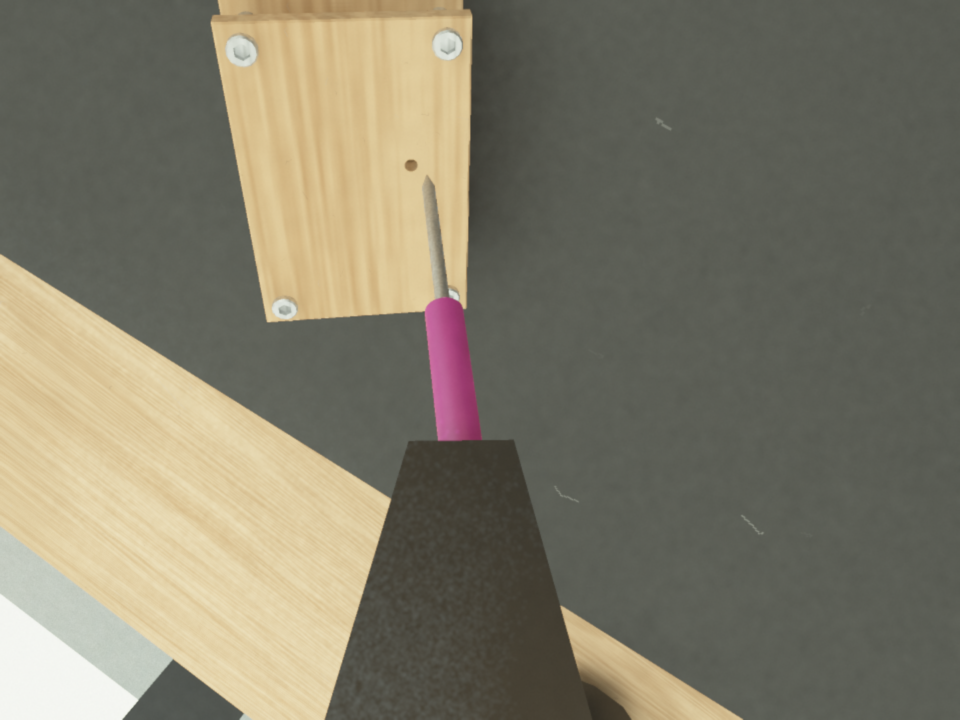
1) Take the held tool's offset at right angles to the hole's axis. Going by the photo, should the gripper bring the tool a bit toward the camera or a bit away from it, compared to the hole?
A bit away from the camera, 6.0 mm.
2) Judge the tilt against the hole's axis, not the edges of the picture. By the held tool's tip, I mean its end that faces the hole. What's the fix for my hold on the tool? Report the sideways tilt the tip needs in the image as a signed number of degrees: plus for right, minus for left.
-2°
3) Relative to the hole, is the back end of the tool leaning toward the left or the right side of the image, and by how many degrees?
Toward the left side, 2 degrees
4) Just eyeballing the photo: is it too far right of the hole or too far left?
It's too far right.
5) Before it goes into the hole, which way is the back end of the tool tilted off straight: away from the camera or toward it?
The back end is tilted 8° away from the camera.
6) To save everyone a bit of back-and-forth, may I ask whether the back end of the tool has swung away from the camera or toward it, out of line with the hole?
Away
